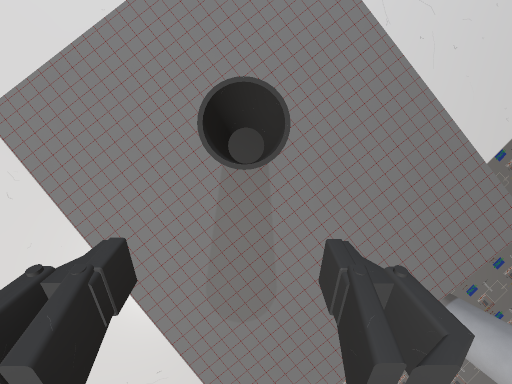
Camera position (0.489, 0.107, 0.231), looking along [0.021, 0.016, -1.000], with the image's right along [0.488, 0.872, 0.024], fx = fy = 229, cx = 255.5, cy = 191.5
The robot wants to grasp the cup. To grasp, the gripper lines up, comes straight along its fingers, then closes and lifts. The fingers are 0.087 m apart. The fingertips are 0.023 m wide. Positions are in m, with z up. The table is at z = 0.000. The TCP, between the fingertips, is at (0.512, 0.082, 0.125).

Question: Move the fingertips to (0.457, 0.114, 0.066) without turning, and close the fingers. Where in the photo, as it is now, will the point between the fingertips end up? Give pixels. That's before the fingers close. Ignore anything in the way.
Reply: (237, 146)

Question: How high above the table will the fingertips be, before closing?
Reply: 0.066 m

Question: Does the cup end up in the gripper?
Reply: Yes.

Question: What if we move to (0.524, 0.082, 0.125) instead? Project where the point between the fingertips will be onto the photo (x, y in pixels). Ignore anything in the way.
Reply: (239, 281)

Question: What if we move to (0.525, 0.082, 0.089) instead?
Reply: (243, 260)

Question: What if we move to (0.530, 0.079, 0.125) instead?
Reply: (239, 296)

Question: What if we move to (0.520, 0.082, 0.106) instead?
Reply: (238, 261)
